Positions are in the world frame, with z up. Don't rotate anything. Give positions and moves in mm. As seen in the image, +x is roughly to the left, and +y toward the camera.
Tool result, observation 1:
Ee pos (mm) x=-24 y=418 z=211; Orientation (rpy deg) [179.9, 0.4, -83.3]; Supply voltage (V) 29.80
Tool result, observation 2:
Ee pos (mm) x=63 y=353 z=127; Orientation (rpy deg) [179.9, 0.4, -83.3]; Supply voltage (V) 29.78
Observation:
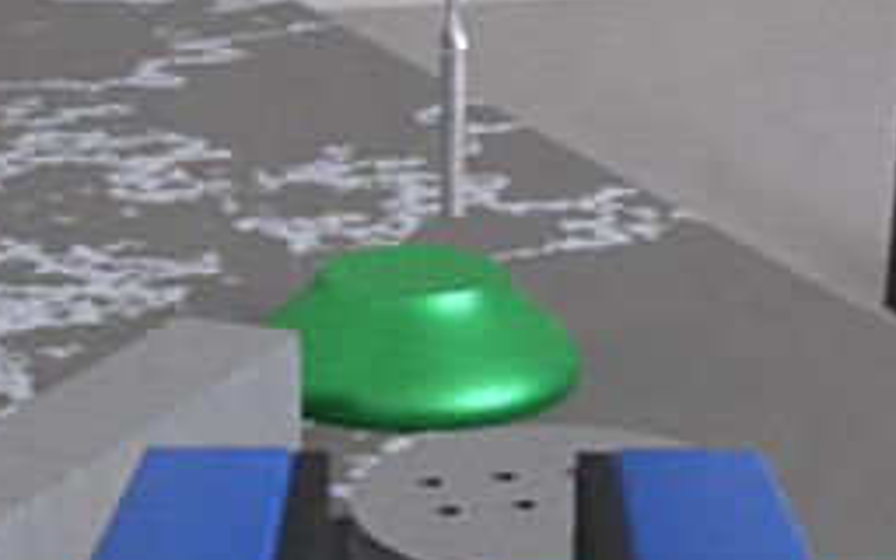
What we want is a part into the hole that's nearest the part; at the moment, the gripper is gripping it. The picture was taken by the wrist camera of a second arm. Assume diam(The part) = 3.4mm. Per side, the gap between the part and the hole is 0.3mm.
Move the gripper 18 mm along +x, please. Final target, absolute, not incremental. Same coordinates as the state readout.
x=81 y=353 z=127
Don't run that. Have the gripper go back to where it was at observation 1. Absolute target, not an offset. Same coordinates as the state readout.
x=-24 y=418 z=211
